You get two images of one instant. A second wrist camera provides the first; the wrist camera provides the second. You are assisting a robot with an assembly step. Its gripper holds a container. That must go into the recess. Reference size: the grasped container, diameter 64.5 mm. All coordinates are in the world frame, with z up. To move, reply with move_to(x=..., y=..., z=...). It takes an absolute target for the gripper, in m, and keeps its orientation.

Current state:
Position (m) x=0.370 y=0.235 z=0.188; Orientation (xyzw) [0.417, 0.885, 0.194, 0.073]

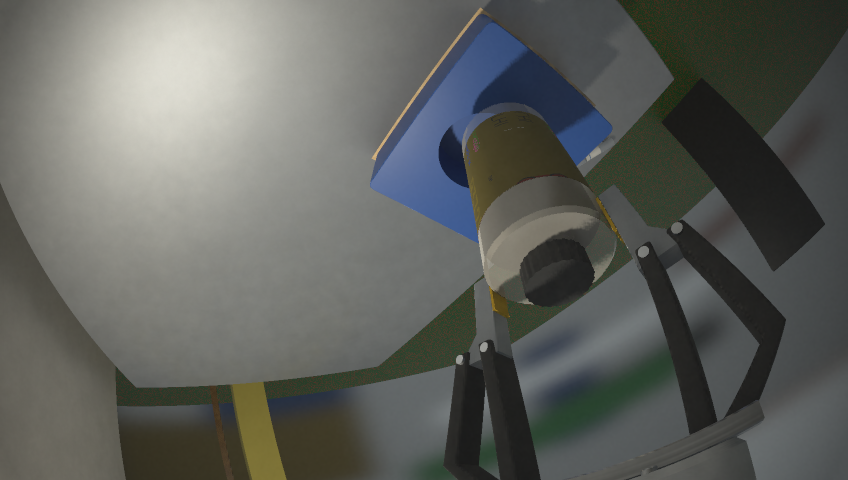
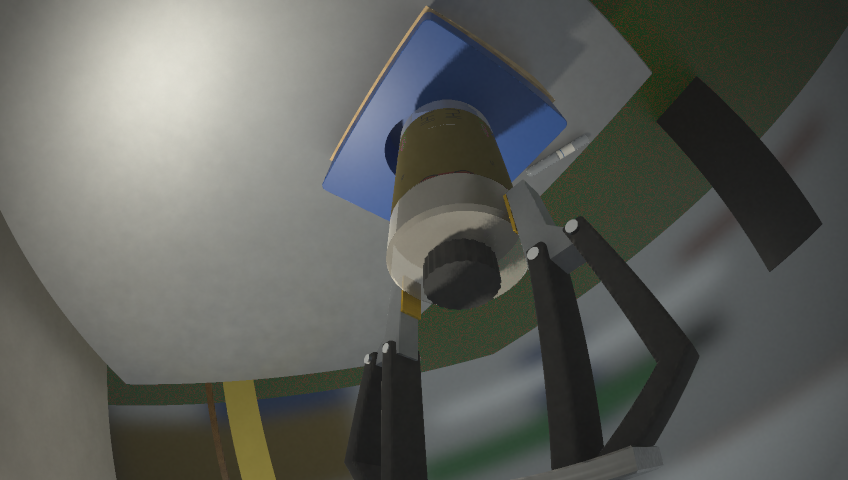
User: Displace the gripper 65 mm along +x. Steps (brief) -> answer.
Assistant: Now at x=0.370 y=0.235 z=0.188
Move by x=0.065 y=0.000 z=0.000
x: 0.370 + 0.065 = 0.435
y: 0.235 + 0.000 = 0.235
z: 0.188 + 0.000 = 0.188
Answer: move_to(x=0.435, y=0.235, z=0.188)
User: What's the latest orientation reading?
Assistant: [0.417, 0.885, 0.194, 0.073]
